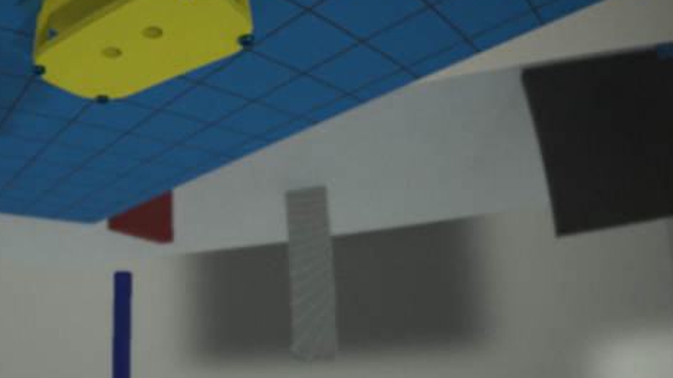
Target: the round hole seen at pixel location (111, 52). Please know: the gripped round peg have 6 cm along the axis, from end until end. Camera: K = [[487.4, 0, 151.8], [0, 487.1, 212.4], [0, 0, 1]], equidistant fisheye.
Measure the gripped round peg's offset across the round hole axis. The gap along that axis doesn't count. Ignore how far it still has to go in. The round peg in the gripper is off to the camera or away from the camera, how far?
To the camera, 8.0 mm.
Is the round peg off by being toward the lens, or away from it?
Toward the lens, 8.0 mm.
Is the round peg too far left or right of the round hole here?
right
